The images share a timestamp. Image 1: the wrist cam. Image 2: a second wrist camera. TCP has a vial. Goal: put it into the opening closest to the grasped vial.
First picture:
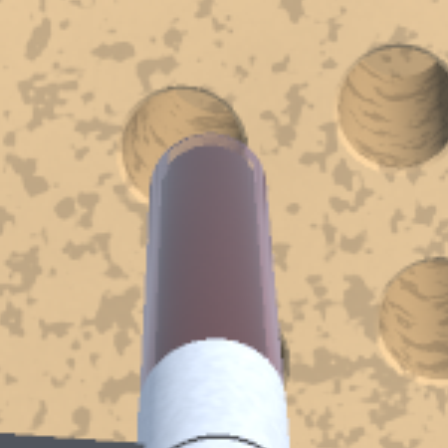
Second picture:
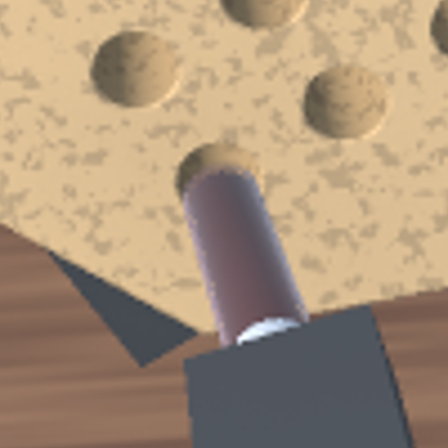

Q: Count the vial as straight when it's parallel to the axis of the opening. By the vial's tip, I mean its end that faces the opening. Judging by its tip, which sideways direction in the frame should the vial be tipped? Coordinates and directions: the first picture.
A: Right

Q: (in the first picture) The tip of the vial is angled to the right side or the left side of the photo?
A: It is angled to the left side.

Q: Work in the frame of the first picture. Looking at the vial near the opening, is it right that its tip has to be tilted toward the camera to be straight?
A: No

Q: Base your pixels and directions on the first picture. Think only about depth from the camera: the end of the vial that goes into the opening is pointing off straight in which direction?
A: Toward the camera

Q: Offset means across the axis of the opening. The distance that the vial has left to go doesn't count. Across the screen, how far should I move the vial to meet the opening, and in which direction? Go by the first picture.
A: 3 mm to the left

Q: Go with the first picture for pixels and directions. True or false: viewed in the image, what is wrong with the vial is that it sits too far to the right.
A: True
